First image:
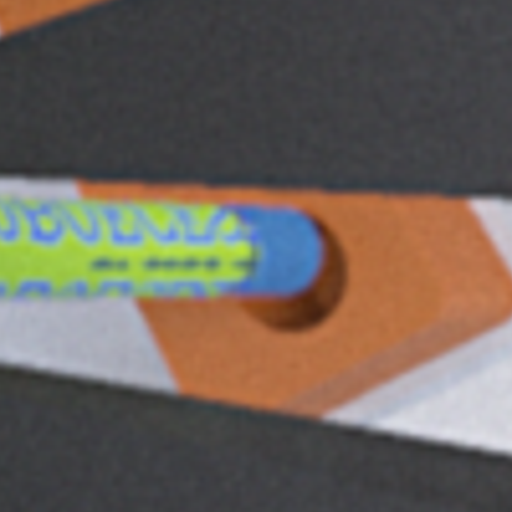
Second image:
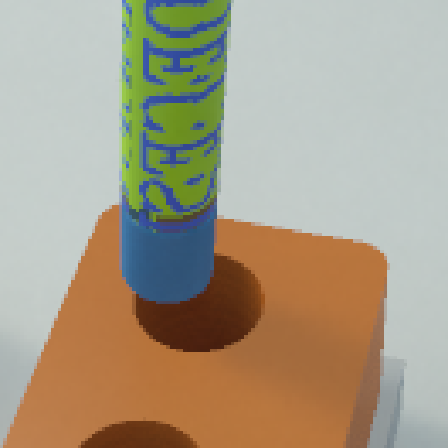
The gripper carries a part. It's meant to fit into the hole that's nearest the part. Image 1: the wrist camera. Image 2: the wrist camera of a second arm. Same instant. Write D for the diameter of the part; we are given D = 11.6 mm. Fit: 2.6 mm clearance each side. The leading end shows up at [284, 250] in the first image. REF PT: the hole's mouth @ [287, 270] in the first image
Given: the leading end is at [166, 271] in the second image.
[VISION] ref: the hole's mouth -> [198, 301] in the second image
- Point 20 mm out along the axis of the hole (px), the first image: [213, 270]
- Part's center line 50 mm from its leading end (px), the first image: [40, 249]
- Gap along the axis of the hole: 6.0 mm
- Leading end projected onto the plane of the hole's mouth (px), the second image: [169, 302]
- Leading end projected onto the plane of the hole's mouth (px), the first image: [305, 250]
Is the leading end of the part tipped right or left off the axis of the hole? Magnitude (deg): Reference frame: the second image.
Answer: Left, 4°
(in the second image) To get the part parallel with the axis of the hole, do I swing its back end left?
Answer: Yes
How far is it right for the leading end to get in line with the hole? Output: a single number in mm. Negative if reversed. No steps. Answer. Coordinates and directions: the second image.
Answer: 3.8
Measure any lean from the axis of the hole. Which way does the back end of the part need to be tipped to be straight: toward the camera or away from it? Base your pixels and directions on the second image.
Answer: The back end needs to be tipped away from the camera.
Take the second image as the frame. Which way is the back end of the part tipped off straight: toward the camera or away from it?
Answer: The back end is tipped toward the camera.
